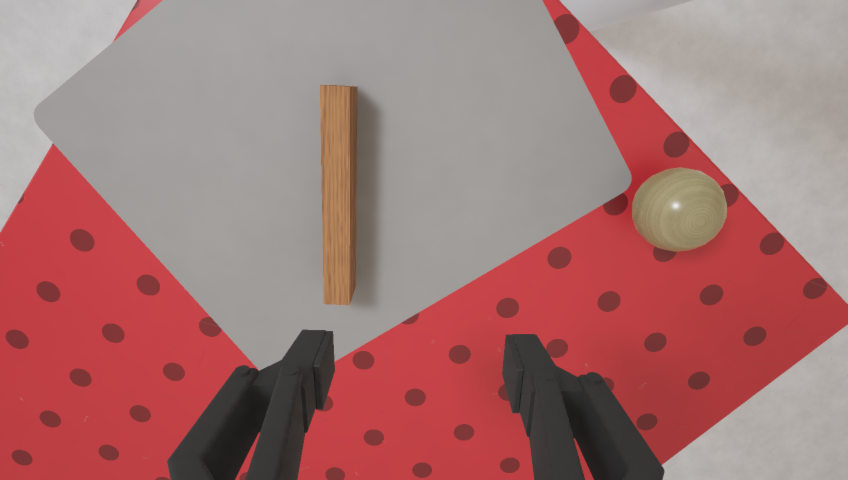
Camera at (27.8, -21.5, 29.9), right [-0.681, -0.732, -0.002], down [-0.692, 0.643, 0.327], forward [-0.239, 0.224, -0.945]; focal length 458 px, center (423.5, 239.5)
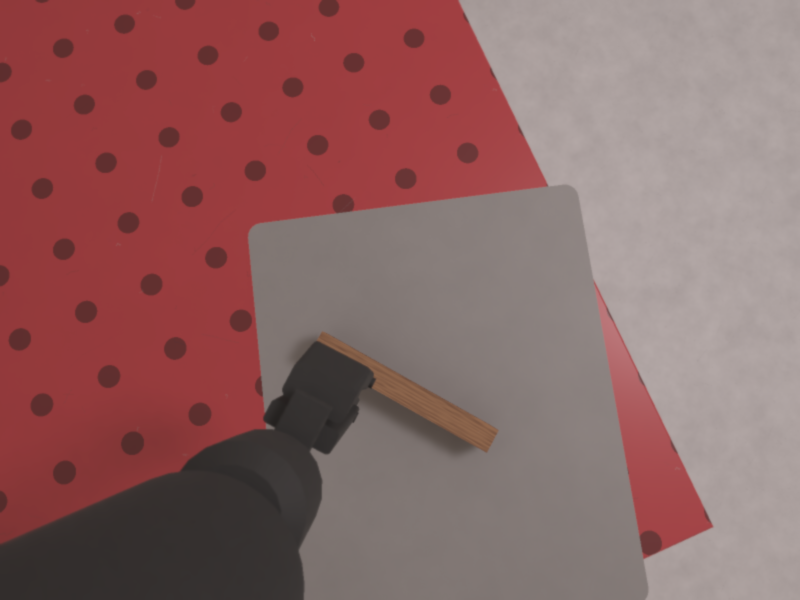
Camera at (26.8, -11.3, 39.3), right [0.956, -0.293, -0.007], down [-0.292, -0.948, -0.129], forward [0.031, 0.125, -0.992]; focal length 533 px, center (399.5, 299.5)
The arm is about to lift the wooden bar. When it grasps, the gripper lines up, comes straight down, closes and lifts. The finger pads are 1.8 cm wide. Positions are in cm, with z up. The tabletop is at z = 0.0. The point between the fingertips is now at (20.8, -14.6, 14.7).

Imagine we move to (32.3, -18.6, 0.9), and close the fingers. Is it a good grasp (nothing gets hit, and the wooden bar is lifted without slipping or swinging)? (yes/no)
no

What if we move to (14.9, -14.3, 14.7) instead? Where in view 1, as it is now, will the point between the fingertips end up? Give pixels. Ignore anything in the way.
(509, 447)

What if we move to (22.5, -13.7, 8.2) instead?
(384, 270)
